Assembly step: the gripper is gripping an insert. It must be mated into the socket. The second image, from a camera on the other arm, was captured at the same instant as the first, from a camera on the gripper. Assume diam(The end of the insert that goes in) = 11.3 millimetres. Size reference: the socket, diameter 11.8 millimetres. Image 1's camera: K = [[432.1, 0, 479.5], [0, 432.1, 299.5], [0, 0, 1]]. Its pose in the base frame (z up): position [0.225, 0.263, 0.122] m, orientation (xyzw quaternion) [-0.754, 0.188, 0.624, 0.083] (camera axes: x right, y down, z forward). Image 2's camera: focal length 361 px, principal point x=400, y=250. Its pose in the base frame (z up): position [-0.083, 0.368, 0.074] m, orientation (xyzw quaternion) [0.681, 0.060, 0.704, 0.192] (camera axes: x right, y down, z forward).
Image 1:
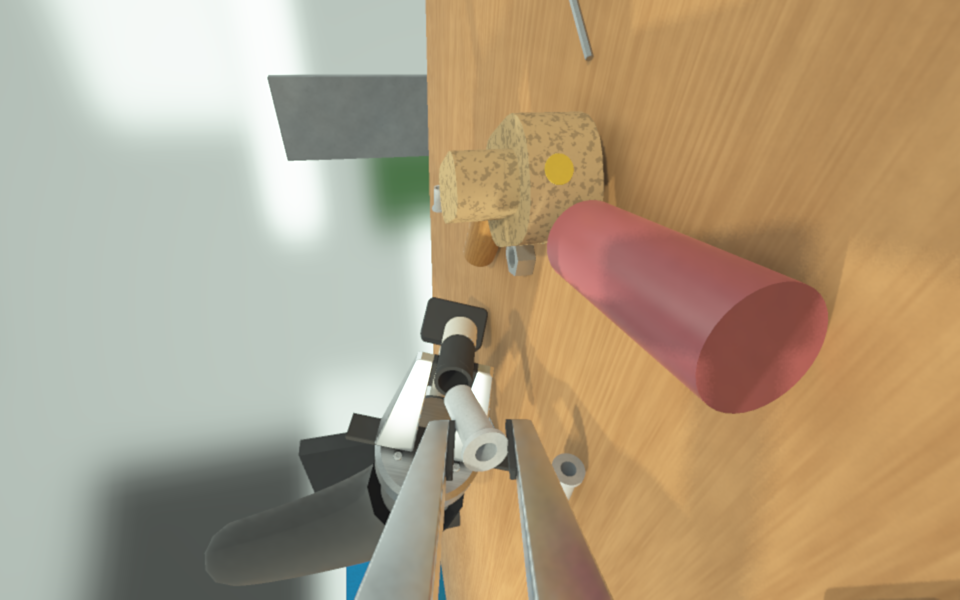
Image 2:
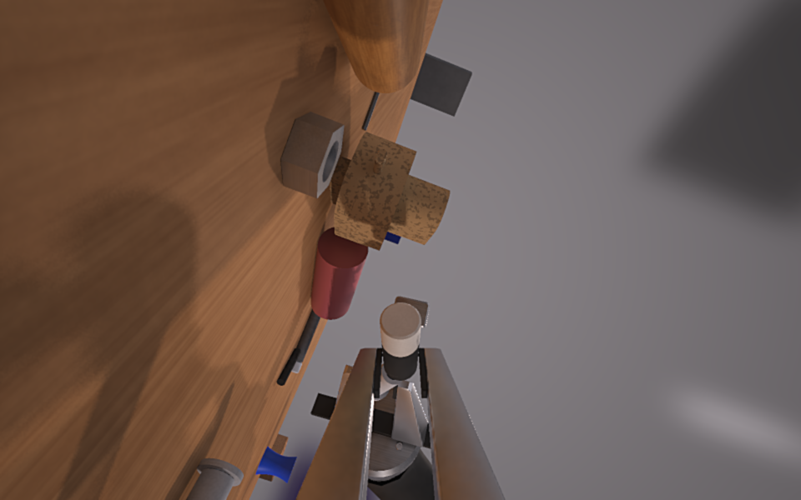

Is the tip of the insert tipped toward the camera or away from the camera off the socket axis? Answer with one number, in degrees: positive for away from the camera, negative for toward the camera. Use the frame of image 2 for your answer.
-8
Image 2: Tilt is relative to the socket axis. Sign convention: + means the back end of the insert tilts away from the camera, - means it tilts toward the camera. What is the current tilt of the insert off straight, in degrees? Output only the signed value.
+8
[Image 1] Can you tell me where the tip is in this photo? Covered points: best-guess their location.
x=459, y=398
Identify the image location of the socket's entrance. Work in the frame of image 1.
x=453, y=382
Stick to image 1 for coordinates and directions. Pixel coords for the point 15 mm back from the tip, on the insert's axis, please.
x=472, y=424
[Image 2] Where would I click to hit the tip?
x=393, y=371
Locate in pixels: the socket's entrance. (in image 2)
x=400, y=363
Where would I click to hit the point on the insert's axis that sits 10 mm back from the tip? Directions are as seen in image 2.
x=386, y=376
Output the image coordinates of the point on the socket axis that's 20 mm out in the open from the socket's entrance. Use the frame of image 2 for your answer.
x=400, y=380
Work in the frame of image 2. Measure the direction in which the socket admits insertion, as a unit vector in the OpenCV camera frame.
[0.00, -0.65, -0.76]
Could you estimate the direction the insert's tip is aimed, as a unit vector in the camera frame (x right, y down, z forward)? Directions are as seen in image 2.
[0.35, -0.50, -0.79]
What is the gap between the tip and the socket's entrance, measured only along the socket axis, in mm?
7.5
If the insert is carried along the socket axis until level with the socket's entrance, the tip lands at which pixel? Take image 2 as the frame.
x=393, y=364
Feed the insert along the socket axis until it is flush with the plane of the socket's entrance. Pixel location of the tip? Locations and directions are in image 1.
x=460, y=385
